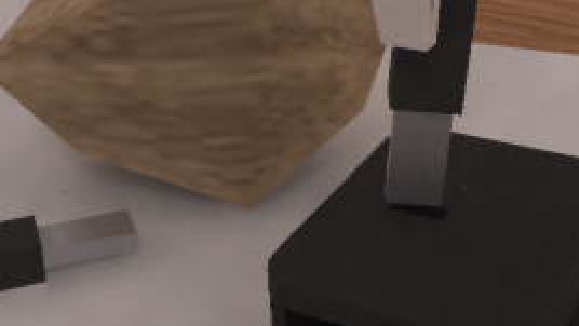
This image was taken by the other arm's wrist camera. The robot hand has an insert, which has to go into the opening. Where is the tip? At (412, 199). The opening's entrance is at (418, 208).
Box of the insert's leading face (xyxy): [385, 192, 439, 206]
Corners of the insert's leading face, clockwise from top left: (385, 192), (437, 195), (439, 206), (386, 202)
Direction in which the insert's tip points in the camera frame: [-0.08, 0.93, 0.35]
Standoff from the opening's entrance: 2.5 mm
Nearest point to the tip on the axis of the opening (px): (419, 196)
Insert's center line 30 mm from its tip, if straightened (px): (414, 54)
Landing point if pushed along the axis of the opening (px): (412, 210)
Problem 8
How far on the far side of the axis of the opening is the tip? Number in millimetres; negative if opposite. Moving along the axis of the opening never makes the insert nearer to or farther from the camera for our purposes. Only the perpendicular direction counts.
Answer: -1.1
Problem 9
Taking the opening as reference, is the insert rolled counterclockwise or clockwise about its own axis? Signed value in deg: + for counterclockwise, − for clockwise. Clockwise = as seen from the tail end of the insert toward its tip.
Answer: 27
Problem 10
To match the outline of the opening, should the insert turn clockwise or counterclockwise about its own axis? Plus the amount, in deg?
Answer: Clockwise, 27°
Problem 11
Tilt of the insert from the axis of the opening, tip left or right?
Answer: Left
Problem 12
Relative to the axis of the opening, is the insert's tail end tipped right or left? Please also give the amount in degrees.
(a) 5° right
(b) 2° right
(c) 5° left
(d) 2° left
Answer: a
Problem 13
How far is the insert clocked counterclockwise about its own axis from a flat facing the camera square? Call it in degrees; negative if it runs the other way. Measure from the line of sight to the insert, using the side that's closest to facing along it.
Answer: 8
